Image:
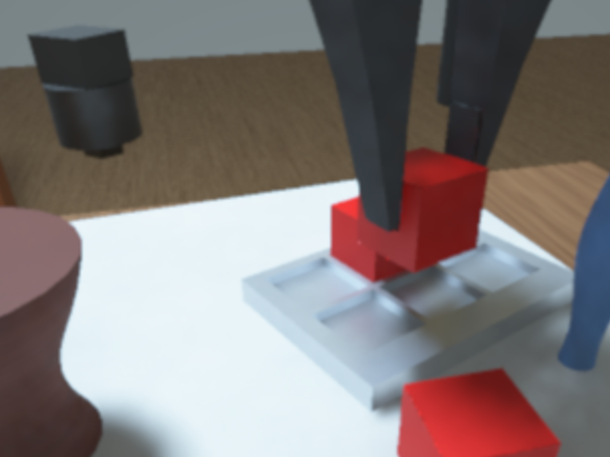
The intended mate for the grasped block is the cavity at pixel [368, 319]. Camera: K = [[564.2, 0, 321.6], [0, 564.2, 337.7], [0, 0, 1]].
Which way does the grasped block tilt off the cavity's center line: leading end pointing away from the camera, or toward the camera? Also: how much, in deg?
Toward, 1.5°
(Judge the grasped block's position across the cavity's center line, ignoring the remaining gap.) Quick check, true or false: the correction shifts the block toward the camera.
True
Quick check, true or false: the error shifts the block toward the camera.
False
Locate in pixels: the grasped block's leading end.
(415, 245)
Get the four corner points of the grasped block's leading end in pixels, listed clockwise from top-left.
(356, 241), (417, 221), (476, 248), (413, 273)
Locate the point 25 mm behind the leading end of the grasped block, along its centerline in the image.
(421, 176)
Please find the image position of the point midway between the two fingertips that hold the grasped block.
(420, 212)
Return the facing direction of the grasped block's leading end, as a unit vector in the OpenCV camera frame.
[0.01, 0.82, 0.58]
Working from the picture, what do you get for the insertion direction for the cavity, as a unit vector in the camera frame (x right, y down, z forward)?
[0.01, 0.80, 0.60]
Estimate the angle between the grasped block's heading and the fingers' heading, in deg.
1.6°
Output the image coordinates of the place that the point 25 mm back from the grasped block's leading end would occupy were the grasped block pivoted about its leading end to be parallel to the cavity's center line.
(422, 177)
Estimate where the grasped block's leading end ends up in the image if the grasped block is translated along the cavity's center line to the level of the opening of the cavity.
(409, 307)
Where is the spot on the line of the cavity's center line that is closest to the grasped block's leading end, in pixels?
(371, 256)
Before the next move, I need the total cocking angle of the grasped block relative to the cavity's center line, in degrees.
1.6°
